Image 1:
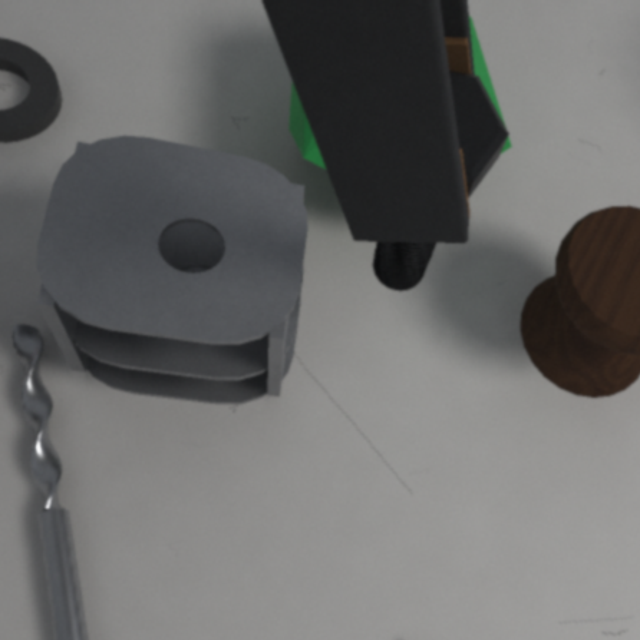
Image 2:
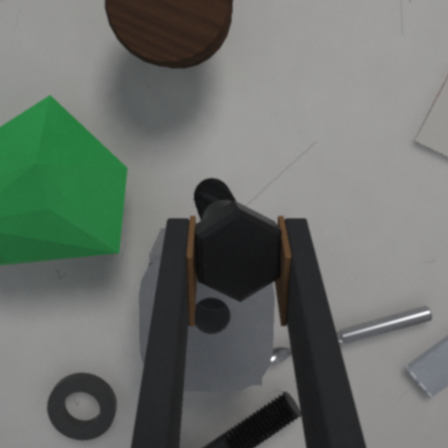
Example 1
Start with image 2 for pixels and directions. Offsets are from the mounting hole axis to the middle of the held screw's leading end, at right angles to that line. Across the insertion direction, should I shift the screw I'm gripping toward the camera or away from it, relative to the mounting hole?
I should shift it away from the camera.

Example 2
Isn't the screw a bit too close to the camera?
Yes

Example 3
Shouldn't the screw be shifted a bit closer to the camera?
No

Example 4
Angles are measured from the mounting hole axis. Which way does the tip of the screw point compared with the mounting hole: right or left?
Left

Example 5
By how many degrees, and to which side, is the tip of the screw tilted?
7° to the left

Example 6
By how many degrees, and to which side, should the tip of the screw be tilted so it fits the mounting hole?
7° to the right
